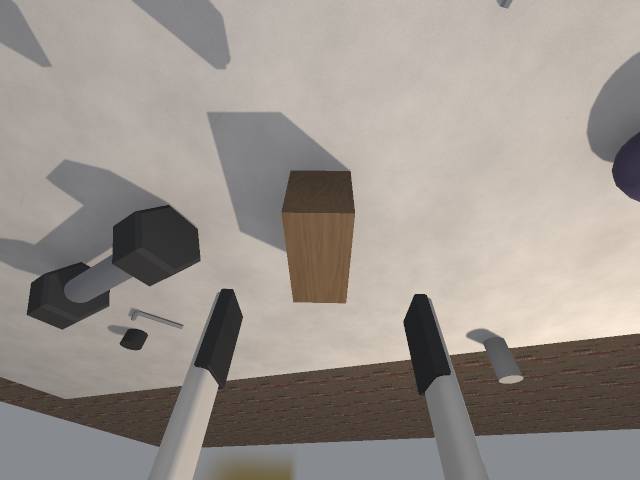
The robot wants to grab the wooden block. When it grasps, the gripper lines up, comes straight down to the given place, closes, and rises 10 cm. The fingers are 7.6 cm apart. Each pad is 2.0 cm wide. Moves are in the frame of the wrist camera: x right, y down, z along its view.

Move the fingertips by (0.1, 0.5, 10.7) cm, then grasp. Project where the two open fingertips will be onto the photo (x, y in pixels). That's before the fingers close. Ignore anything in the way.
(277, 279) and (367, 282)

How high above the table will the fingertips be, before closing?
2.6 cm

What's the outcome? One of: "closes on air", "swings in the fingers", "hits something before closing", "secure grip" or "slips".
secure grip

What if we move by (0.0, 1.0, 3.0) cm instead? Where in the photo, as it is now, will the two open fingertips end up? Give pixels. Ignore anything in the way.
(254, 309) and (390, 313)

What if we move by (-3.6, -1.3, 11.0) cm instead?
(235, 258) and (323, 260)
